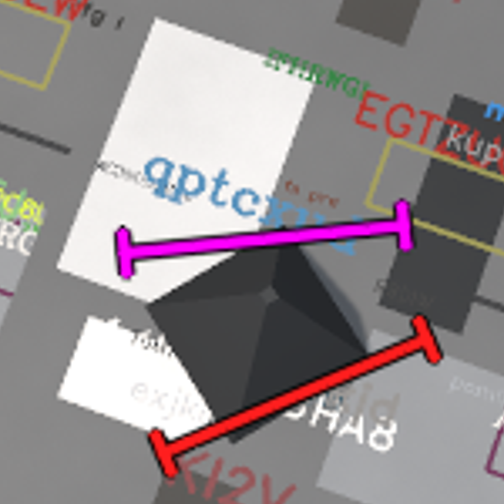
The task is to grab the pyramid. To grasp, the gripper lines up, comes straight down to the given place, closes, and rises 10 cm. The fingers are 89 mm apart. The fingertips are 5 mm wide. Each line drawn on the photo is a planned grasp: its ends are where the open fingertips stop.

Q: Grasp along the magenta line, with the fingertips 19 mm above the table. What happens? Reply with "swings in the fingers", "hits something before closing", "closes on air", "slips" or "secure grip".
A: closes on air
